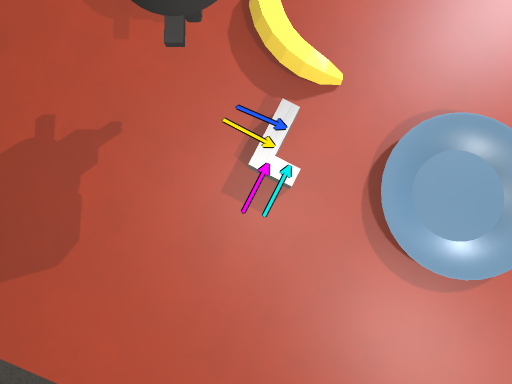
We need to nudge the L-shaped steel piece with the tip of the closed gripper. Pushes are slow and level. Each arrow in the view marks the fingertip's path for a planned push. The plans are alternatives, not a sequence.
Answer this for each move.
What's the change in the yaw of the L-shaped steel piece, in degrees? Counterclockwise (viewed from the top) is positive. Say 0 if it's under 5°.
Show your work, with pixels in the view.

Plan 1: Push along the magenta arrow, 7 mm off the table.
Center of mass: [276, 148]
Path: [243, 211] to [267, 165]
The line of the push goes through the center of mass.
That leaves almost no lever to turn it.
Answer: 0

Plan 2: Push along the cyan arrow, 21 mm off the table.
Center of mass: [276, 148]
Path: [264, 215] to [289, 167]
Looking along the push, its line passes 21 mm right of the center of mass.
Pushing on the right turns it counterclockwise.
Answer: 21
